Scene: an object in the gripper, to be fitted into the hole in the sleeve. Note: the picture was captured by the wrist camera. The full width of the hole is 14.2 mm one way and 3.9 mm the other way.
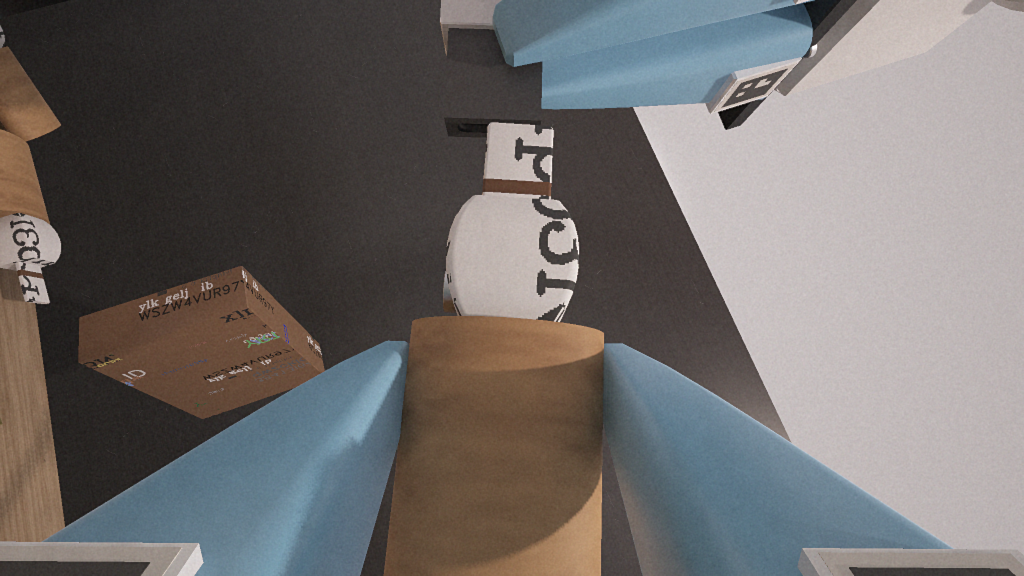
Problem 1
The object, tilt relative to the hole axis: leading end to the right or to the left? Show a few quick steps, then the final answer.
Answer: Leading end at (520, 127)
50 mm back along its center line: (503, 393)
If it were straight, that would be at (513, 395)
The difference has a component of 10.4 px to the left
At about 5.89 px/mm, that's 10.4 / 5.89 = 1.8 mm
Its tail end leans asin(1.8 / 50) = 2° that way, so its leading end points to the right
Answer: right
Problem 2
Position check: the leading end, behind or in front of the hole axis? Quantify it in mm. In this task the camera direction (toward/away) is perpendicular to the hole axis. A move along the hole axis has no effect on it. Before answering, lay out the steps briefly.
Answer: Leading end at (520, 127), hole at (493, 128)
Gap along the axis ≈ 2.1 mm
Pushed straight in, it lands at (521, 116)
Its miss has a component of 13.2 px toward the viewer
Scale that way ≈ 2.34 px/mm
Offset = 13.2 / 2.34 = 5.6 mm
Answer: 5.6 mm in front
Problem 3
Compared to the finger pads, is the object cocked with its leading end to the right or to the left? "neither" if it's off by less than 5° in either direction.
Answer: neither
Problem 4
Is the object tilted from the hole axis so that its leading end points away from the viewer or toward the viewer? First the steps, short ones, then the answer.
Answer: If it were straight, the object would be seen about 64° from end-on
It's seen about 58° from end-on
Its tail end leans 64 - 58 = 6° toward the viewer, so its leading end points away from the viewer
Answer: away
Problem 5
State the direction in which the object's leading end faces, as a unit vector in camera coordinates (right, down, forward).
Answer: [0.06, -0.96, 0.28]
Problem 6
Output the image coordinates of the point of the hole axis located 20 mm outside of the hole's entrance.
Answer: (489, 225)
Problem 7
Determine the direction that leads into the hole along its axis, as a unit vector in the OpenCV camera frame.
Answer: [0.03, -0.99, 0.16]
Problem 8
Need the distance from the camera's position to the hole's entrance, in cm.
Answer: 11.6 cm
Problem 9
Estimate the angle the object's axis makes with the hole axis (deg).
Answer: 7
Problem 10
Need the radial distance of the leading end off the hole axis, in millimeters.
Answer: 7.8
